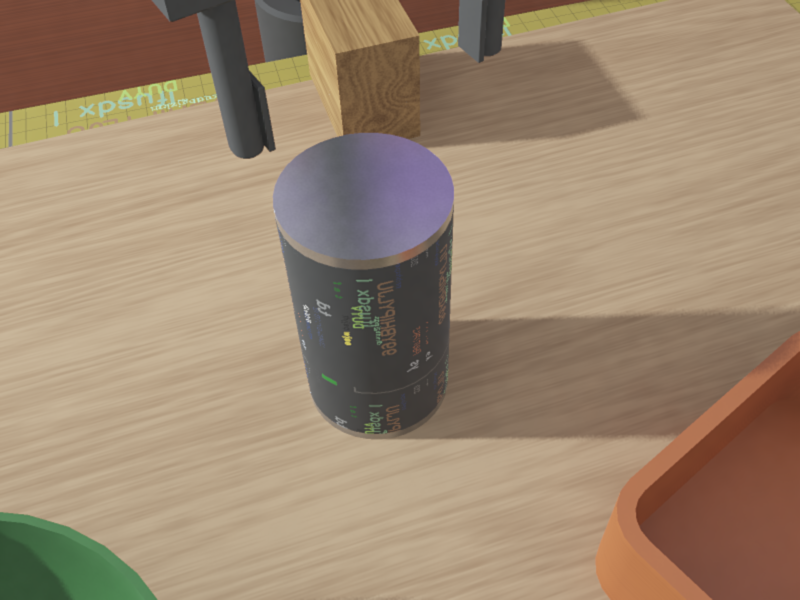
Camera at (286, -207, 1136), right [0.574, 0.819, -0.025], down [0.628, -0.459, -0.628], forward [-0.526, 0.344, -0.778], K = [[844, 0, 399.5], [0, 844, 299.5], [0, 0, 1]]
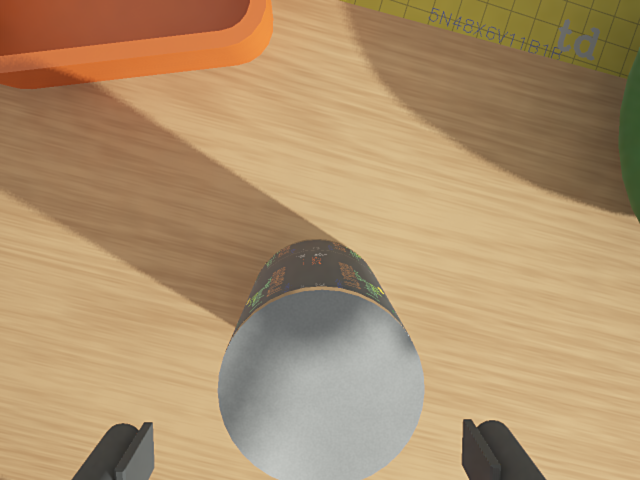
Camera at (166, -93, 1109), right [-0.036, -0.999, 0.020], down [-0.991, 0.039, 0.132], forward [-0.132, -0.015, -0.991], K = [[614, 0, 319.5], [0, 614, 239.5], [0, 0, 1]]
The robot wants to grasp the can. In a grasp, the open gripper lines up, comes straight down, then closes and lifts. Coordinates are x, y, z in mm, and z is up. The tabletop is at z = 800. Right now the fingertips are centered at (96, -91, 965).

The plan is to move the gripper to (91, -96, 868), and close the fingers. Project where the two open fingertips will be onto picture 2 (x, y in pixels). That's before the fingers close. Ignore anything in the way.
(228, 345) and (416, 344)

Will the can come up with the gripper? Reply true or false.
true
